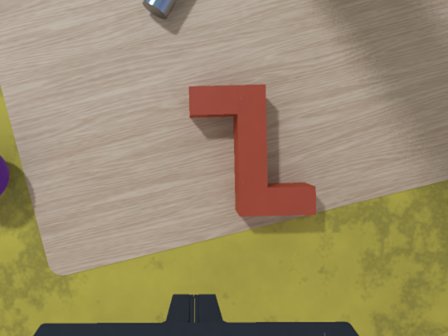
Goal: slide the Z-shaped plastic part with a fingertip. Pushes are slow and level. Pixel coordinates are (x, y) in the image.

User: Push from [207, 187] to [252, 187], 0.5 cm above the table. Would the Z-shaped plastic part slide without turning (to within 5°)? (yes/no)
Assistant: no
